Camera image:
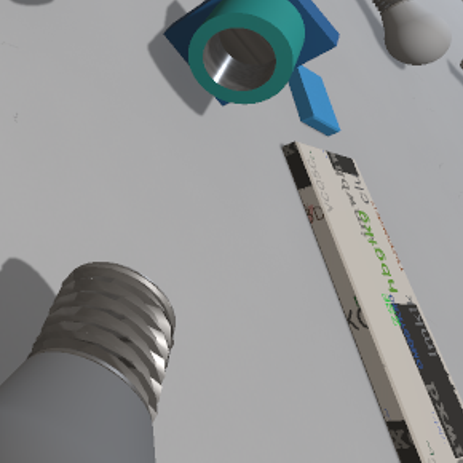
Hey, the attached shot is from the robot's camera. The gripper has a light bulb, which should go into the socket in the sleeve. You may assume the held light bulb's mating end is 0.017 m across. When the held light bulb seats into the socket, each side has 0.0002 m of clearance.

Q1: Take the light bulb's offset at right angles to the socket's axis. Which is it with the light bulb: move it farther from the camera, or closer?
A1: Move it closer to the camera, 1.7 mm.

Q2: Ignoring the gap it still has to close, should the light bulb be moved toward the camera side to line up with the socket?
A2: Yes

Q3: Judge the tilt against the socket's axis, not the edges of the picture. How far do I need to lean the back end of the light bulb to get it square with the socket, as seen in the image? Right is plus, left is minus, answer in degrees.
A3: -6.1°

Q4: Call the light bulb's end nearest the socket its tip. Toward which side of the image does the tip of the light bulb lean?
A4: Left

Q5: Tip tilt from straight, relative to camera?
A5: 5.2° away from the camera.

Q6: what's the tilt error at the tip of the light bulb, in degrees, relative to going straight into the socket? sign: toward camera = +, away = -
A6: -5.2°

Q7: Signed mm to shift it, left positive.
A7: 2.8 mm

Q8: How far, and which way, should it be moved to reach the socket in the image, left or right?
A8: 2.8 mm left

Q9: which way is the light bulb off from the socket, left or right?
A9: right
